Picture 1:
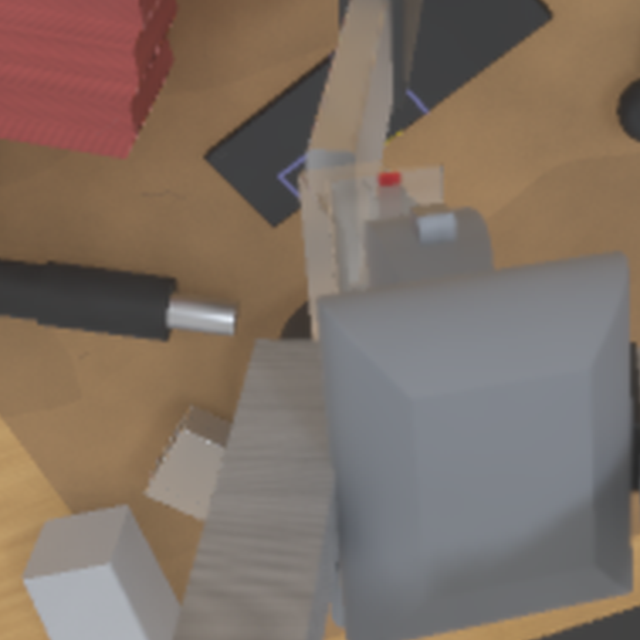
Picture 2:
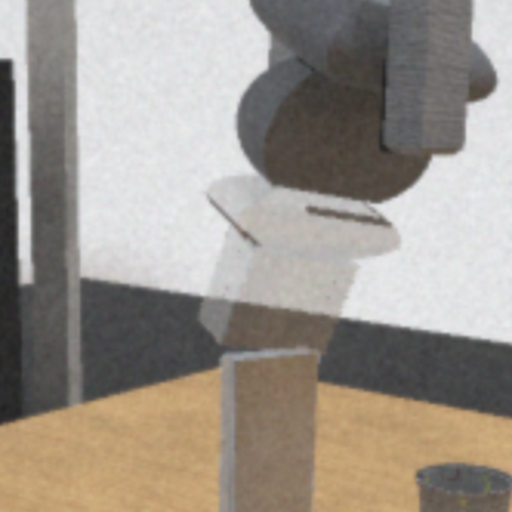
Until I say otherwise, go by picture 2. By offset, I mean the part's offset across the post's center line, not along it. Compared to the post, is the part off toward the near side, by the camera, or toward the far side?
Toward the near side, 3.8 mm.

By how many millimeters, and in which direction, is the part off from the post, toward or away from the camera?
3.8 mm toward the camera

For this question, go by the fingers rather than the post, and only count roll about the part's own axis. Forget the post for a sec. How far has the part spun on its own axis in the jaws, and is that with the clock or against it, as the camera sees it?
3 degrees against the clock

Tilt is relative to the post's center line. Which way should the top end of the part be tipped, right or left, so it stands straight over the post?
It should be tipped left.

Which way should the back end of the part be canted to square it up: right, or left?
It should be canted left.

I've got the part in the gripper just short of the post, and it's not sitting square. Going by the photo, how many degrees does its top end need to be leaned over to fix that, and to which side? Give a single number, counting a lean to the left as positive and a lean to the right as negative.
18°

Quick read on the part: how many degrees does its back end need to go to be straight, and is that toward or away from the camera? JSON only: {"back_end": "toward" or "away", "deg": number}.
{"back_end": "away", "deg": 12}

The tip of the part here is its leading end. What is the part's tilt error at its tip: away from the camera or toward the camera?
The tip is off by 12° away from the camera.

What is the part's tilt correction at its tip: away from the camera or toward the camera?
The tip needs 12° toward the camera.

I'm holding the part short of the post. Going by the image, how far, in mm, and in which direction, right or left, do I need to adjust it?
2.0 mm, right
